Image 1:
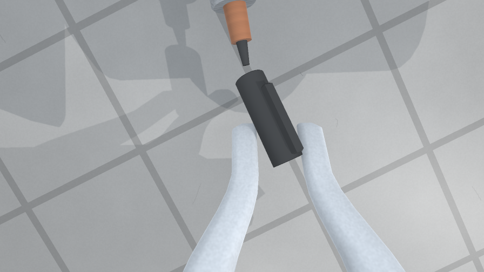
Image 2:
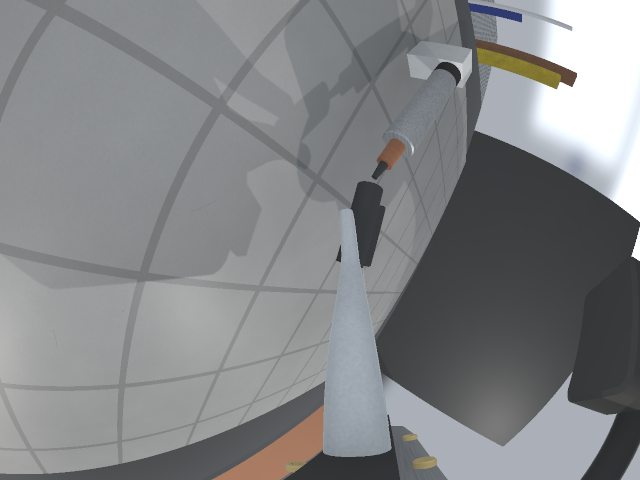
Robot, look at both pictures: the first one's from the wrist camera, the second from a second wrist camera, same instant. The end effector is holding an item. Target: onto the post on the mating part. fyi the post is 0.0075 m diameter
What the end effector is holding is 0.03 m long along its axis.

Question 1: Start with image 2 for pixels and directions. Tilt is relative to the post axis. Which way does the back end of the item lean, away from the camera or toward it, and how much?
Away from the camera, 3 degrees.
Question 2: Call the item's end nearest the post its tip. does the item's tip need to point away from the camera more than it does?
yes
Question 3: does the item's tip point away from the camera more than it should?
no
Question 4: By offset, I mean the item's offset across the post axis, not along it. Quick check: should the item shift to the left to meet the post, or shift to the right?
It should shift to the left.
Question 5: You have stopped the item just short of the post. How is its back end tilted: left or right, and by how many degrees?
Right, 20°
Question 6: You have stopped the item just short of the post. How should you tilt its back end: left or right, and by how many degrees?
Left, 20°
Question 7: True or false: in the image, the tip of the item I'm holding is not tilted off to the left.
False
